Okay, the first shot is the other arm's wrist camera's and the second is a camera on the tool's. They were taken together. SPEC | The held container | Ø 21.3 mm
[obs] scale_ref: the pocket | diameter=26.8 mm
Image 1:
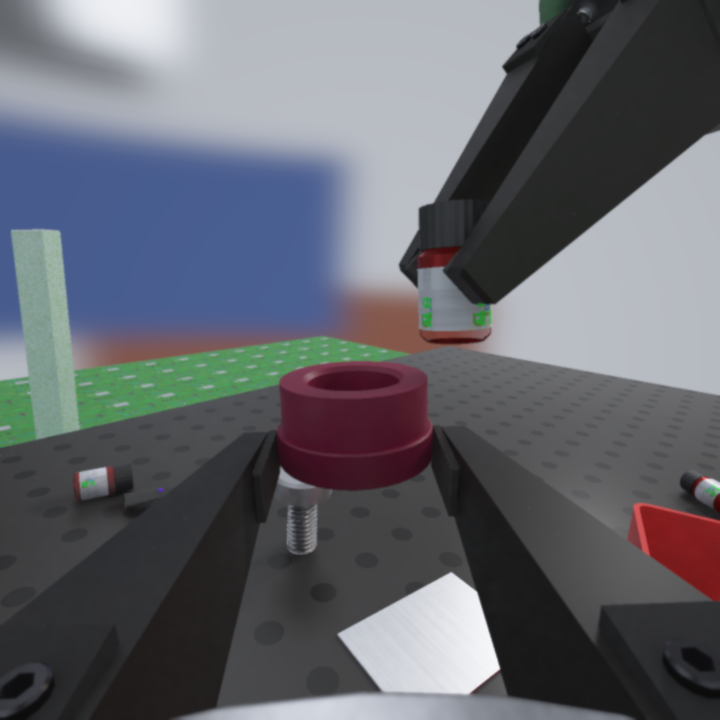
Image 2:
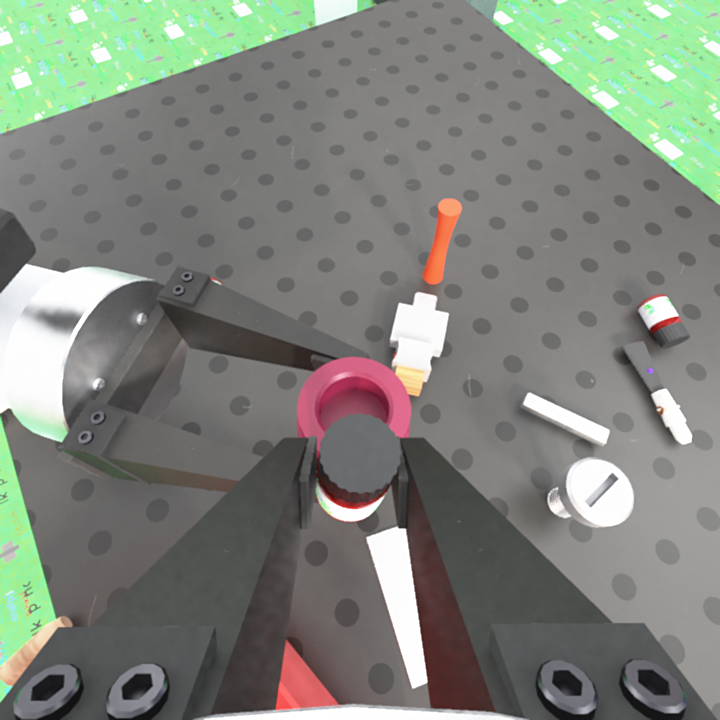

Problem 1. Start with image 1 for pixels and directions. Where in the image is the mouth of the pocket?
(353, 376)

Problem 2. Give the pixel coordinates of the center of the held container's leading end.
(454, 340)

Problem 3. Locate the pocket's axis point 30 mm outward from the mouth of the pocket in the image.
(350, 271)

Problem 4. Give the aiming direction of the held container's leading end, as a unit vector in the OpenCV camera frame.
[0.04, 0.99, 0.16]

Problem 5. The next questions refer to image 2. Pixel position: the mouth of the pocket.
(354, 406)

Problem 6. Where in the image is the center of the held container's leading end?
(348, 488)

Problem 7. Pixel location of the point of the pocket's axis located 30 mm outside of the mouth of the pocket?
(356, 369)

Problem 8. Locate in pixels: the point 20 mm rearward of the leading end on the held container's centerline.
(353, 471)

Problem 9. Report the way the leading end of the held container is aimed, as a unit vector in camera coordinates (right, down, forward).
[-0.10, 0.48, 0.87]

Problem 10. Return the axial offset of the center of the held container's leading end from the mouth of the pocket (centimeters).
0.85

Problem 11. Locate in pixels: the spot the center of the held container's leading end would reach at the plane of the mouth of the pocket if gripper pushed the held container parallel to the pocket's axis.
(348, 493)

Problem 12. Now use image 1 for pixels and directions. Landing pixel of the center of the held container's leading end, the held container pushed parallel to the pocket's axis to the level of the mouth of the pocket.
(454, 367)

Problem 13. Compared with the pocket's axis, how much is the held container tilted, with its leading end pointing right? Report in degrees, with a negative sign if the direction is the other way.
+1.5

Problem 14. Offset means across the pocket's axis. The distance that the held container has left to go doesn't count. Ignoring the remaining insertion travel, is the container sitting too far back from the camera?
Yes.

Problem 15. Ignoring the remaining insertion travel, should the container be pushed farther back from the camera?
No.

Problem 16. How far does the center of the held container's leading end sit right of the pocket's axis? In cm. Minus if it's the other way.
+3.00

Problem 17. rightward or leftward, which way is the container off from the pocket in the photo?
rightward

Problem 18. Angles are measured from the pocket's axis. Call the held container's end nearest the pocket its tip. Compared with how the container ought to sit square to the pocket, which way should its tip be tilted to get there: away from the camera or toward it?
Away from the camera

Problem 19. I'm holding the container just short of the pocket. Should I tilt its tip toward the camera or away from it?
Away from the camera.

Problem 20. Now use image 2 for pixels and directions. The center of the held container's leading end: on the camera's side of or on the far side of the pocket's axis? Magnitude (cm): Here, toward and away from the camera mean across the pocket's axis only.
3.20 cm to the camera's side

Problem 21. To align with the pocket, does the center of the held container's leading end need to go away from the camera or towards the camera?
away
